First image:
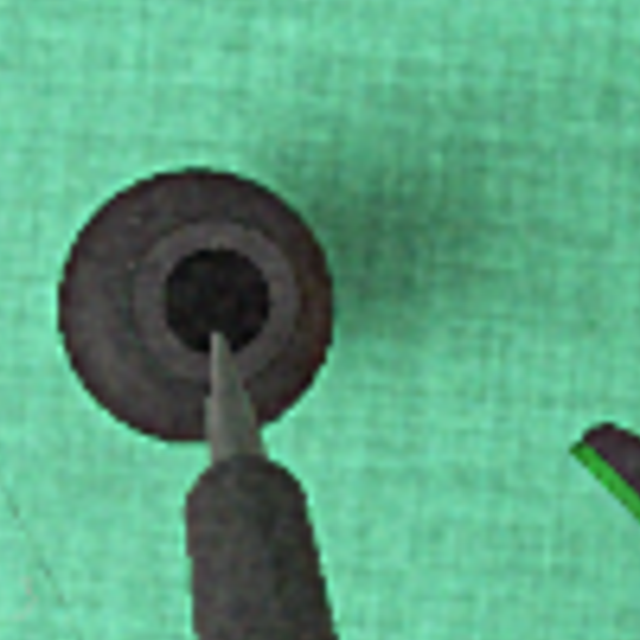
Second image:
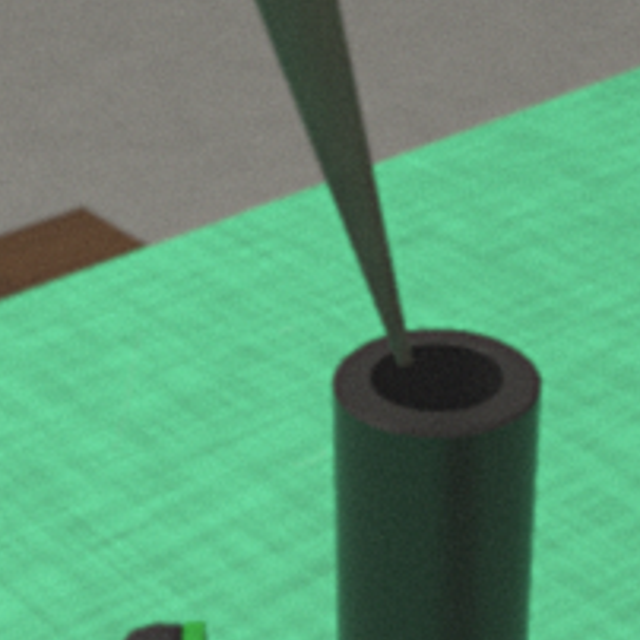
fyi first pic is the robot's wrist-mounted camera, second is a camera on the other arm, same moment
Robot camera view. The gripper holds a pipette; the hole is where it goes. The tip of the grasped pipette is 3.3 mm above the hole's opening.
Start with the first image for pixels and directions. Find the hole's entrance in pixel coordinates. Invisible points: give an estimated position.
(216, 301)

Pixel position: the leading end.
(218, 339)

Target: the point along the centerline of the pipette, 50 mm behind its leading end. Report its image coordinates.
(249, 533)

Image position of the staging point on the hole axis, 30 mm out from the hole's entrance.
(231, 297)

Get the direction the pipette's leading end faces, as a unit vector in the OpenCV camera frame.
[-0.01, -0.45, 0.89]

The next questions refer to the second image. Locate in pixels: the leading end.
(404, 360)

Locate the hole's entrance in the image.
(436, 377)

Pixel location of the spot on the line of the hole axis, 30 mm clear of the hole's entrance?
(442, 38)

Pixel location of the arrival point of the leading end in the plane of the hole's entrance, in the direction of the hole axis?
(404, 394)

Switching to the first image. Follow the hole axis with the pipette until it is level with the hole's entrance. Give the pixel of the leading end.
(217, 339)

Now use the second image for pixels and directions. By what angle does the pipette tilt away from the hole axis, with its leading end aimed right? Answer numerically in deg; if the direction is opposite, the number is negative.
12

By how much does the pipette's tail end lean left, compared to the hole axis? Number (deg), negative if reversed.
12

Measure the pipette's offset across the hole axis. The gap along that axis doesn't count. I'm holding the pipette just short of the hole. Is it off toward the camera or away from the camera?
It's off toward the camera.

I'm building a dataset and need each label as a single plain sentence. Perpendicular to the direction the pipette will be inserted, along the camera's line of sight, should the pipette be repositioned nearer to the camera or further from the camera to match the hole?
It should be repositioned further from the camera.

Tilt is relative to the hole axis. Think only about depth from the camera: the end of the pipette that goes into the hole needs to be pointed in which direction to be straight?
Toward the camera

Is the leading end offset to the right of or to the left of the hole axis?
Left

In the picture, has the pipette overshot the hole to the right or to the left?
It has overshot to the left.
